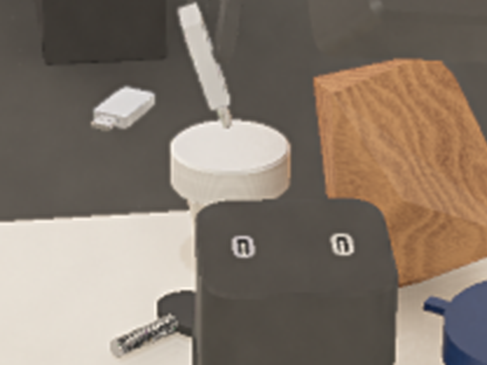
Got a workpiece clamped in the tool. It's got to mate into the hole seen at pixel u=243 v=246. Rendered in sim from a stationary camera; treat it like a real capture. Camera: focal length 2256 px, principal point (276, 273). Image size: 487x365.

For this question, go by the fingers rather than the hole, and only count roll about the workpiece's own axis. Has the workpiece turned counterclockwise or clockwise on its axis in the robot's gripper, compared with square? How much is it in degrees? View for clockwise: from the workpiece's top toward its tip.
Unclear from this view: probably between 34 deg clockwise and 1 deg clockwise. A closer look or another angle would help.
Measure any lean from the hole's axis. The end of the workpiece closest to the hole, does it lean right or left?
It leans right.
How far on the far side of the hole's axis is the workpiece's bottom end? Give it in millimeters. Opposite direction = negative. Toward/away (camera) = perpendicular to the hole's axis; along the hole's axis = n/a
9.8
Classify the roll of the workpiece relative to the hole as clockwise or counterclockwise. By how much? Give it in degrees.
Hard to tell from this view: probably between 2 deg clockwise and 31 deg counterclockwise. A closer look or another angle would help.
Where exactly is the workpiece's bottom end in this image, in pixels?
(226, 121)
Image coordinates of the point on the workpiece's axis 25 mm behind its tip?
(195, 33)
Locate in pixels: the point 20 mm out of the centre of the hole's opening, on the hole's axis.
(243, 175)
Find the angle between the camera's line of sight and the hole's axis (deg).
61 deg
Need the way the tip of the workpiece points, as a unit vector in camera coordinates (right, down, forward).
[0.29, 0.83, 0.48]
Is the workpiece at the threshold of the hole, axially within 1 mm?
no
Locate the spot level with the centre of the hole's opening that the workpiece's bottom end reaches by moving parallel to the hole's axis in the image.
(226, 228)
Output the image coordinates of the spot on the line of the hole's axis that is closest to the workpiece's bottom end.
(244, 139)
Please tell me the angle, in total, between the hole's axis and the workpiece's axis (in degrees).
18 deg
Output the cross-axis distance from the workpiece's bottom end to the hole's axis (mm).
10.7 mm
